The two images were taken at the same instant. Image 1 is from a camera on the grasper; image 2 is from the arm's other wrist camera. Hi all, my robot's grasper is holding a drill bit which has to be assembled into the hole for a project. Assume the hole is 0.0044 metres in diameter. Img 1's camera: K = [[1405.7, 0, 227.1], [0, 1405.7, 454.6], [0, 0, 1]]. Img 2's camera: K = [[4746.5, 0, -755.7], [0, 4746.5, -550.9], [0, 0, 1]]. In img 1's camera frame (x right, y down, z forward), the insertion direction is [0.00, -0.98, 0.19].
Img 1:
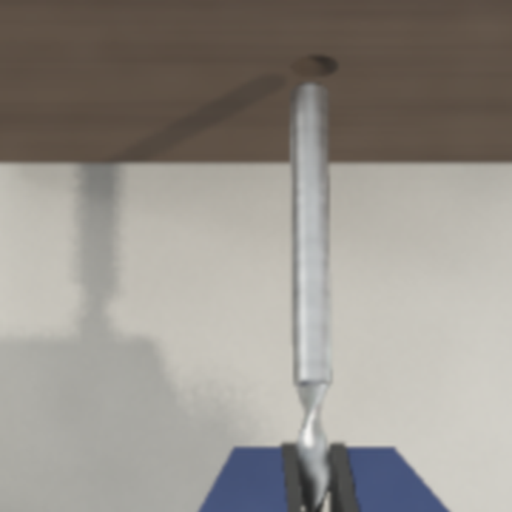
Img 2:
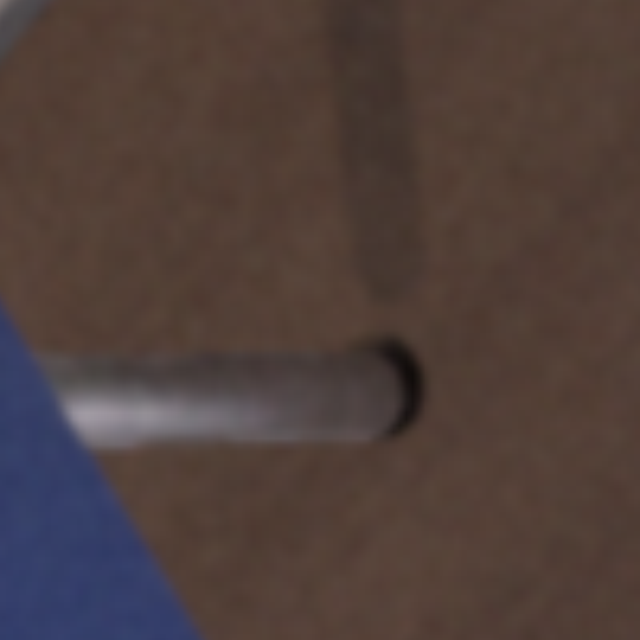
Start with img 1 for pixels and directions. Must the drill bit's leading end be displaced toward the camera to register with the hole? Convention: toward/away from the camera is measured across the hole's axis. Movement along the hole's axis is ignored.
No
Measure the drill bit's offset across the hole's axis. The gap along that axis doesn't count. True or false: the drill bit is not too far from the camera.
True
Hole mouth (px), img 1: (314, 66)
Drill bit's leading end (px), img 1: (308, 89)
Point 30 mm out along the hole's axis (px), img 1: (318, 389)
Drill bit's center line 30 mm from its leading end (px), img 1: (312, 416)
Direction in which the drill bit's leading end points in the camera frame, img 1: [0.00, -0.98, 0.19]
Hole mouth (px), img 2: (378, 385)
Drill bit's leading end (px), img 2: (367, 393)
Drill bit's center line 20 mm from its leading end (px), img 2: (79, 401)
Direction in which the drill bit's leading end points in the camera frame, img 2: [0.70, 0.12, 0.70]
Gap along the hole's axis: 3 mm
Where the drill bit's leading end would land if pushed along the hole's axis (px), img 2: (402, 393)
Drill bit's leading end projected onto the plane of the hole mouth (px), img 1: (308, 61)
